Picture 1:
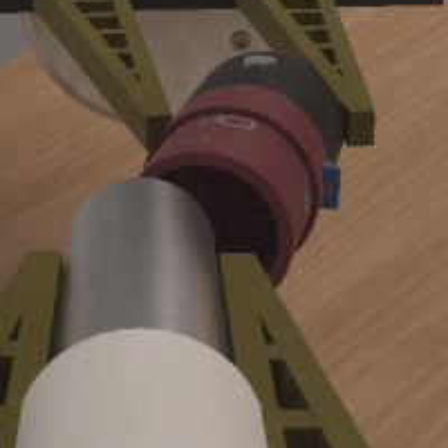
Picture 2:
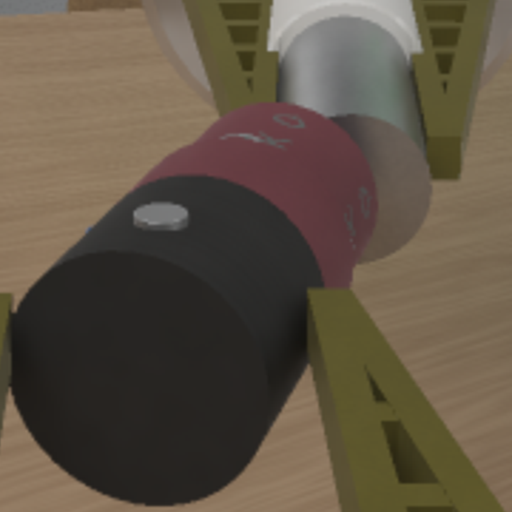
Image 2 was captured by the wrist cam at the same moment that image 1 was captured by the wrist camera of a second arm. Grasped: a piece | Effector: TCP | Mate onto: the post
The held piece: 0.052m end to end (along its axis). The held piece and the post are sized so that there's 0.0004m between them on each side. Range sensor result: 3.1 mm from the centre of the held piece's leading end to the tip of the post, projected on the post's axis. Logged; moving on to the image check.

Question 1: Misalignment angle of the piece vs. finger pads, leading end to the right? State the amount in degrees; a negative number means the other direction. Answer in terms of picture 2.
20

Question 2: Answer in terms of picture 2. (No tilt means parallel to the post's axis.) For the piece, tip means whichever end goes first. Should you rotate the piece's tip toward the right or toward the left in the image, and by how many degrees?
Toward the left, 14°

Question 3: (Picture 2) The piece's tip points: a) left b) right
b

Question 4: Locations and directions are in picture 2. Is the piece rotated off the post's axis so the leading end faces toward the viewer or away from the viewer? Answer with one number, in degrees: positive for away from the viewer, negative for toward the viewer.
0
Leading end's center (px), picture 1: (203, 236)
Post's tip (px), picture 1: (140, 246)
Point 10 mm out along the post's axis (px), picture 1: (140, 218)
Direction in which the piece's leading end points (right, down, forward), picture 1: [-0.28, 0.28, -0.92]
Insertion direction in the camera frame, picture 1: [-0.03, 0.29, -0.95]
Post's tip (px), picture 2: (351, 190)
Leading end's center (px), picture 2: (280, 196)
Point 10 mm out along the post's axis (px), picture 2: (352, 219)
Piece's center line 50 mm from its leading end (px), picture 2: (141, 372)
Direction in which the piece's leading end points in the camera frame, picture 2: [0.34, -0.31, 0.89]
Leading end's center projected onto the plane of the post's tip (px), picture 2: (281, 187)
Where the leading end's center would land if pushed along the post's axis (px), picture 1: (204, 245)
